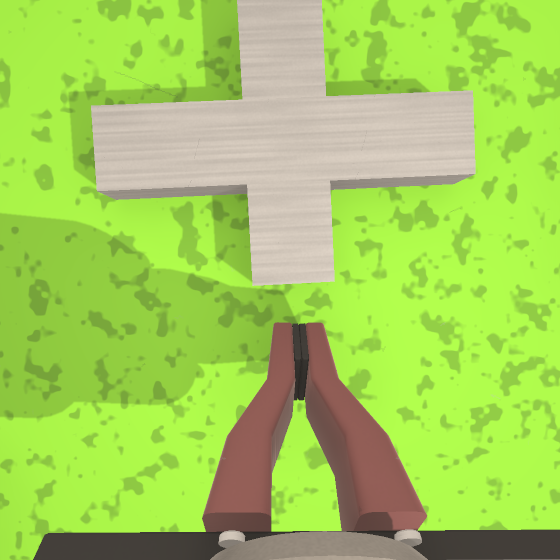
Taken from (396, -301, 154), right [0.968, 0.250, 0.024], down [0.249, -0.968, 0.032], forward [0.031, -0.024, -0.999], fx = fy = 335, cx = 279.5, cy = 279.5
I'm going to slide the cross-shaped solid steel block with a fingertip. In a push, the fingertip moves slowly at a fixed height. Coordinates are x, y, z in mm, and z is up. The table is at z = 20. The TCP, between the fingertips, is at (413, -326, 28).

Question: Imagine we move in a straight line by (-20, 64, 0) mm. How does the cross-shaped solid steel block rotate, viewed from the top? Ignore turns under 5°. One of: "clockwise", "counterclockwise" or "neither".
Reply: neither
